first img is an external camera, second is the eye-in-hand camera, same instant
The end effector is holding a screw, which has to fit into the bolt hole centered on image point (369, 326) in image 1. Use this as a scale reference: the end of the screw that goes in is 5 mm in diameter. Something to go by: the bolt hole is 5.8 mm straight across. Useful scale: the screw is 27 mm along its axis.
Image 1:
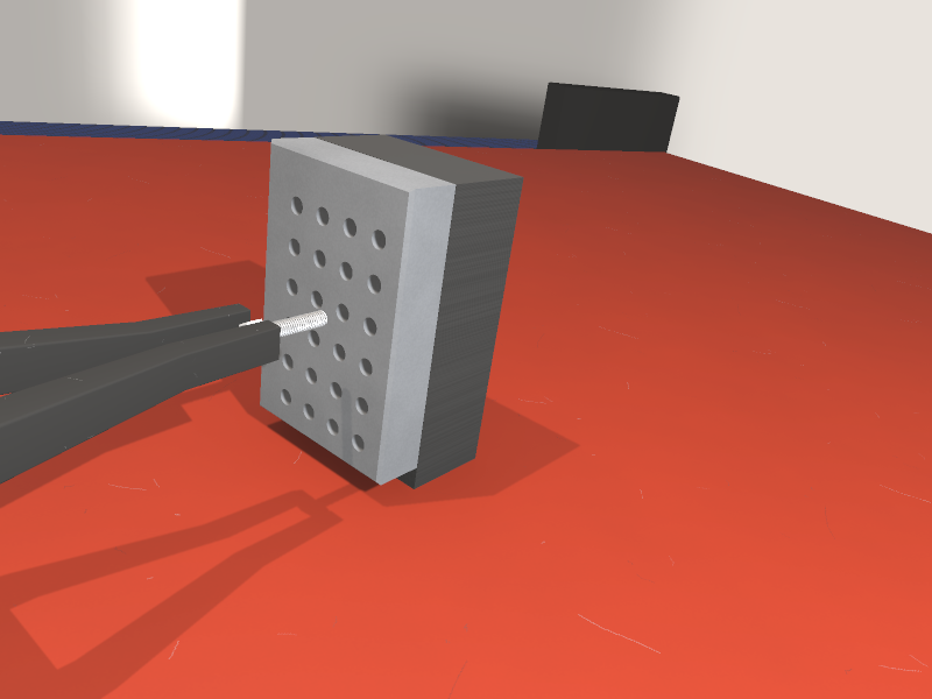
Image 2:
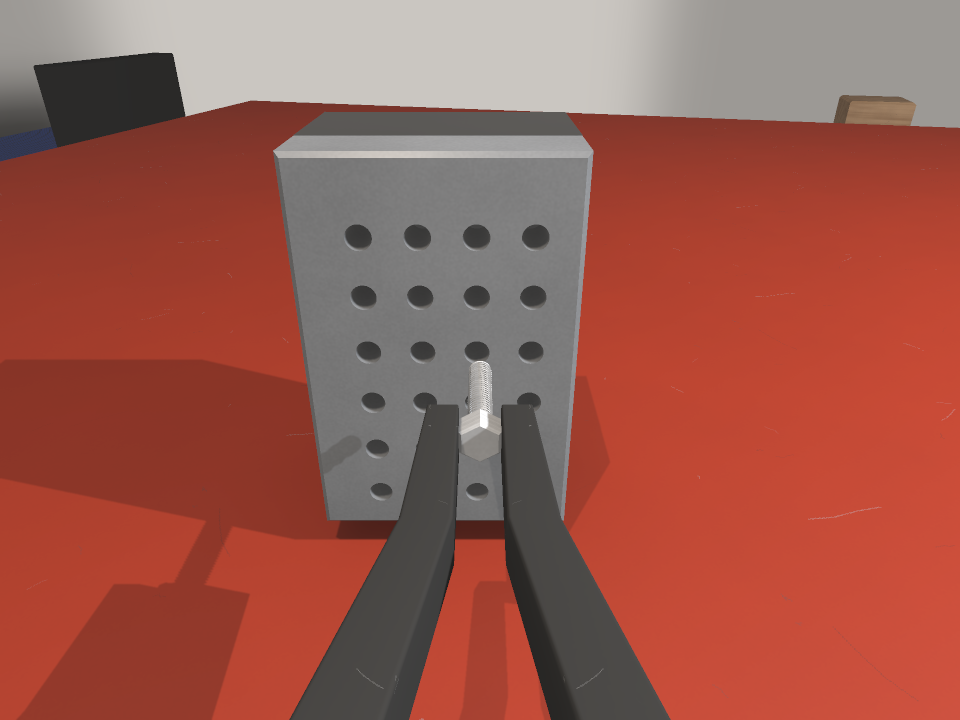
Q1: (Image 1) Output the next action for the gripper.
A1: Move the screw 6.1 mm down in the image and 10.0 mm towards the camera. Then guide it straight in.
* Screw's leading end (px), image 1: (322, 318)
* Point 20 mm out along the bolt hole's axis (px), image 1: (318, 341)
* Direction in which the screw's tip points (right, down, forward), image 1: [0.65, -0.22, 0.73]
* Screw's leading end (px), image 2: (479, 370)
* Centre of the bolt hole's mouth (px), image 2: (530, 352)
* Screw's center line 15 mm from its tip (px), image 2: (479, 407)
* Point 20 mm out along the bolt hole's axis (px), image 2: (537, 399)
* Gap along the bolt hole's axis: 8.7 mm
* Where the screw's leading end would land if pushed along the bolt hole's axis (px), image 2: (479, 351)
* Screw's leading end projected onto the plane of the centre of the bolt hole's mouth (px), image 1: (344, 312)
